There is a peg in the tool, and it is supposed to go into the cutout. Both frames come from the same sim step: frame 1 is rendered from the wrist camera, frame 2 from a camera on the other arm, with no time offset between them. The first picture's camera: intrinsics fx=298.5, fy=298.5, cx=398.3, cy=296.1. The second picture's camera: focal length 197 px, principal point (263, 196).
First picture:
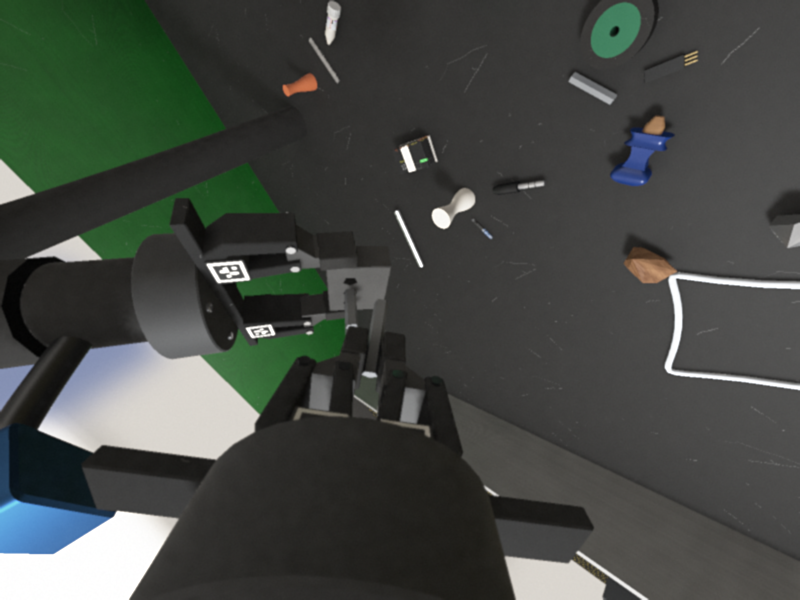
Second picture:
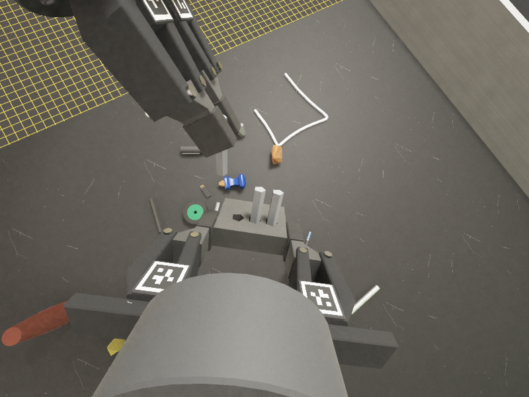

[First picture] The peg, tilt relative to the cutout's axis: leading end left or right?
Right
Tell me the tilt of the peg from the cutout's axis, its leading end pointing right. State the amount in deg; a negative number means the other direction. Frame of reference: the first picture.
14
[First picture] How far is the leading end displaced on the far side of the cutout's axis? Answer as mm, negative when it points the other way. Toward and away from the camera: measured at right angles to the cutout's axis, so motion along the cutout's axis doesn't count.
-14.3
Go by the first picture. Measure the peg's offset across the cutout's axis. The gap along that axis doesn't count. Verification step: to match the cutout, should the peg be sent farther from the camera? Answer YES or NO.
YES
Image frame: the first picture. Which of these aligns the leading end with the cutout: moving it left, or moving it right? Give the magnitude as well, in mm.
16.6 mm left
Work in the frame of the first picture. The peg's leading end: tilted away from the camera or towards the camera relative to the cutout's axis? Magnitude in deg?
3° away
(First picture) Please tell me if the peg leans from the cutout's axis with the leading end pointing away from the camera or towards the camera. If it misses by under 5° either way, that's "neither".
neither
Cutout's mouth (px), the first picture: (350, 281)
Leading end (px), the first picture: (381, 302)
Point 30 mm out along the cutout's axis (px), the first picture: (353, 325)
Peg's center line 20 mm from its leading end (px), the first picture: (376, 335)
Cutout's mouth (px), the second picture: (237, 217)
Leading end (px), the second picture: (222, 173)
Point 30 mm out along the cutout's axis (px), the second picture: (242, 179)
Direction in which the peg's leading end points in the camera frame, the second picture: [-0.12, 0.72, 0.69]
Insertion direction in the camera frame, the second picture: [-0.16, 0.85, 0.49]
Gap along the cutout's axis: 25.2 mm
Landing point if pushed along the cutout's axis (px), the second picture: (220, 202)
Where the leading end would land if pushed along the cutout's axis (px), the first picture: (377, 265)
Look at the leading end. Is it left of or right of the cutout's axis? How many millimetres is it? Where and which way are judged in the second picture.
13.8 mm left
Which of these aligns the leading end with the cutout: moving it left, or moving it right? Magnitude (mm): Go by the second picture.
13.8 mm right
